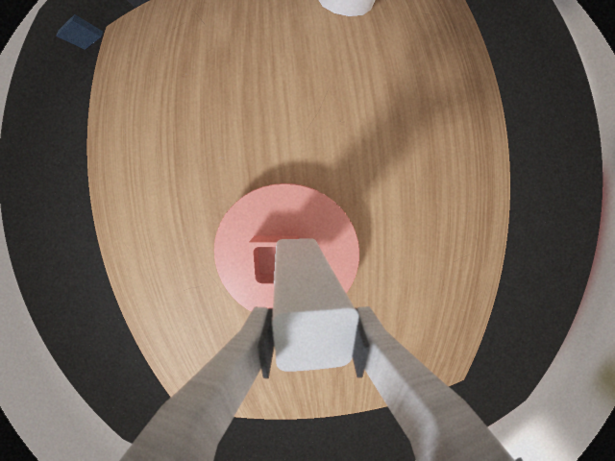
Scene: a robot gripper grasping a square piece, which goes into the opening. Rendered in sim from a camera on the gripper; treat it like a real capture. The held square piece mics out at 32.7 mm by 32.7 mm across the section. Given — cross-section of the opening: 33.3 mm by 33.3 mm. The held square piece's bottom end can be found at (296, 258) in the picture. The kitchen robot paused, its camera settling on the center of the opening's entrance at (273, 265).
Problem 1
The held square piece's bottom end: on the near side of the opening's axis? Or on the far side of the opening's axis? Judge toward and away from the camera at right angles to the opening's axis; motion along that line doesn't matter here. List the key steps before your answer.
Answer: Tip at (296, 258), opening at (273, 265)
Gap along the axis ≈ 1.7 mm
Pushed straight in, it lands at (296, 257)
Its miss has a component of 12.5 px to the near side
Scale that way ≈ 1.13 px/mm
Offset = 12.5 / 1.13 = 11.1 mm
So: near side

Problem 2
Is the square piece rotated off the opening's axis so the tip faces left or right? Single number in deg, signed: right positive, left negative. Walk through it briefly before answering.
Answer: Tip at (296, 258)
50 mm back along its center line: (303, 287)
If it were straight, that would be at (295, 287)
The difference has a component of 7.7 px right
At about 1.68 px/mm, that's 7.7 / 1.68 = 4.6 mm
Its rear end leans asin(4.6 / 50) = 5° that way, so its tip points left
So: -5
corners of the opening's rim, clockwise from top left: (252, 246), (293, 246), (294, 284), (255, 283)
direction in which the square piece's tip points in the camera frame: [-0.12, -0.23, 0.97]
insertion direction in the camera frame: [-0.03, -0.22, 0.97]
